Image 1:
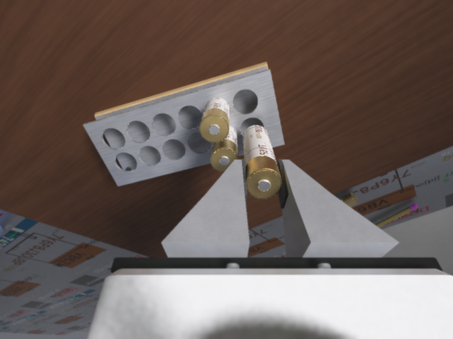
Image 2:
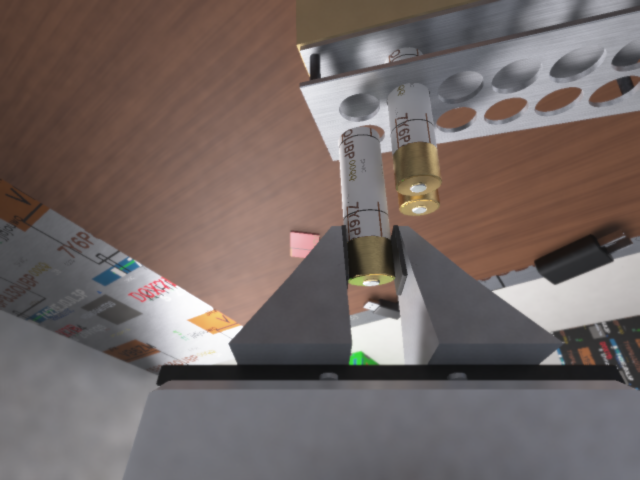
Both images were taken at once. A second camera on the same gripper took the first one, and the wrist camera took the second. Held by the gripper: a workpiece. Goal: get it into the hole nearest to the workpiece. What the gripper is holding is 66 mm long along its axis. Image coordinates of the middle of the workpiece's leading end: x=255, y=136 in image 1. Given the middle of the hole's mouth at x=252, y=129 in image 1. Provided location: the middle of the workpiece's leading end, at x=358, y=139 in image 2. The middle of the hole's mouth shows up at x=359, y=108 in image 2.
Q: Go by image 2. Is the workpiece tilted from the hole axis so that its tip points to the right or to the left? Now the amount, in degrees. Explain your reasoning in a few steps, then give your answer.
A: Tip at x=358, y=139
50 mm back along its center line: x=368, y=243
If it were straight, that would be at x=364, y=244
The difference has a component of 3.2 px to the right
At about 2.53 px/mm, that's 3.2 / 2.53 = 1.3 mm
Its rear end leans asin(1.3 / 50) = 1° that way, so its tip points to the left
=> Left, 1 degree
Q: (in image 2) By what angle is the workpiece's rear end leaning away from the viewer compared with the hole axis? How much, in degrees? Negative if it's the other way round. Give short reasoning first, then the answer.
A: If it were straight, the workpiece would be seen about 54° from end-on
It's seen about 54° from end-on
Its rear end leans 54 - 54 = 0°
=> 0
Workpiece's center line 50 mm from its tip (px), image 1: x=261, y=170
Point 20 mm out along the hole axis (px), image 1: x=254, y=138
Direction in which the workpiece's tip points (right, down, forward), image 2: [-0.03, -0.93, 0.36]
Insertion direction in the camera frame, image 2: [-0.01, -0.94, 0.34]
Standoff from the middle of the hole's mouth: 17.0 mm
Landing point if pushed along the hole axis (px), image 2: x=357, y=108
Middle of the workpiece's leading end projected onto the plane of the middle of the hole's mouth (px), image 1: x=253, y=129
